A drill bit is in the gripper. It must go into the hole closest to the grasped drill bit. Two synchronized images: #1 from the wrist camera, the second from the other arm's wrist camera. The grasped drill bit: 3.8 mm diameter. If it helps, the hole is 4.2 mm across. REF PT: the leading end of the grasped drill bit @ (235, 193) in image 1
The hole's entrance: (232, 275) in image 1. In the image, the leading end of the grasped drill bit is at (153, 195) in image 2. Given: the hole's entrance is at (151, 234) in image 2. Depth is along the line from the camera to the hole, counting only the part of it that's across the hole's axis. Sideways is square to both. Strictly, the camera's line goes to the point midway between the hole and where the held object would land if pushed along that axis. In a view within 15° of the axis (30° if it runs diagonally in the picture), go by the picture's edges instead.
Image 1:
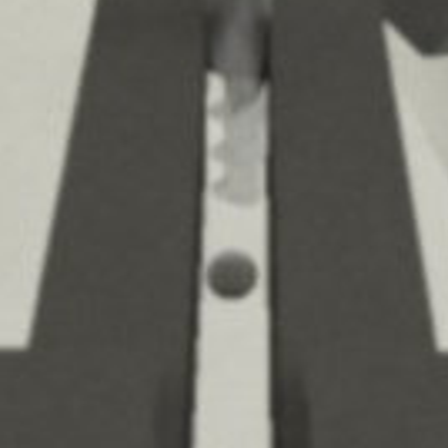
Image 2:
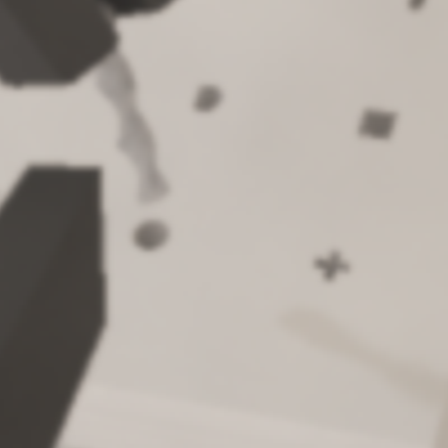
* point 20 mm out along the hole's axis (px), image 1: (232, 208)
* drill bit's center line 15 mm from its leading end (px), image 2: (123, 106)
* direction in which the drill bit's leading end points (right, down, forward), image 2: [0.05, 0.58, 0.81]
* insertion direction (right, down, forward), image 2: [0.05, 0.58, 0.81]
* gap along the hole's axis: 10.9 mm
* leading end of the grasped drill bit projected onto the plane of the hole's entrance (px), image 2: (172, 252)
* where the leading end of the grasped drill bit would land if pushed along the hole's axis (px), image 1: (235, 230)
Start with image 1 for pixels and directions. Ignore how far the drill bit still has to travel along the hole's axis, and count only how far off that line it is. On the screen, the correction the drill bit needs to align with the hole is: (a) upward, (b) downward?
(b) downward
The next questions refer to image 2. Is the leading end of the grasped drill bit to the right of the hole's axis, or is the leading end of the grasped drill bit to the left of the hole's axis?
right
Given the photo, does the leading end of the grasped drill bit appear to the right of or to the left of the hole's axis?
right
